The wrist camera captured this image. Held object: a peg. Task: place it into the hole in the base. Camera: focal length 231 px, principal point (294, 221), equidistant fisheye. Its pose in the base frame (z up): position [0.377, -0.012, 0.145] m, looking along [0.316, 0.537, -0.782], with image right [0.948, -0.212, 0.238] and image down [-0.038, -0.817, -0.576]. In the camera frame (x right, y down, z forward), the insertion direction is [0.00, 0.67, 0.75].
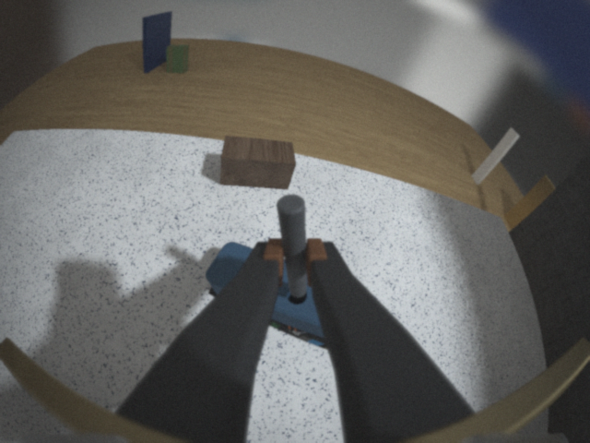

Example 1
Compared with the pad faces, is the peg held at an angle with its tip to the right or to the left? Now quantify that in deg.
right, 3°

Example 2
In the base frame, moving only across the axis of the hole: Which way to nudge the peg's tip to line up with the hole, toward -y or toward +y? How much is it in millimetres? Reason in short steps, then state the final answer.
Move to the right ≈ -0.5 mm, along [0.94, -0.24, 0.24]
Move further from the camera ≈ -0.4 mm, along [0.26, 0.96, -0.09]
y: -0.5 × -0.24 + -0.4 × 0.96 = -0.3 mm
Final answer: -y, 0.3 mm

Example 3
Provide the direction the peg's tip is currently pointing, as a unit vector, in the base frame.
[0.25, -0.16, -0.95]

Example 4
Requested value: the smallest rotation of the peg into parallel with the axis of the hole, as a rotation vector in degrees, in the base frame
[1, 3, 0]
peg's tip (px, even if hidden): (298, 290)
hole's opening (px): (296, 295)
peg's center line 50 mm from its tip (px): (292, 223)
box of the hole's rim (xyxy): [286, 286, 307, 304]
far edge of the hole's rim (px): (297, 286)
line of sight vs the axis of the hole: 24°
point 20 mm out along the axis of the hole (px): (297, 277)
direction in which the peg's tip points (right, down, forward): [0.05, 0.67, 0.74]
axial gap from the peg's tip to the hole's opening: 5.3 mm
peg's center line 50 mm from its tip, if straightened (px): (299, 223)
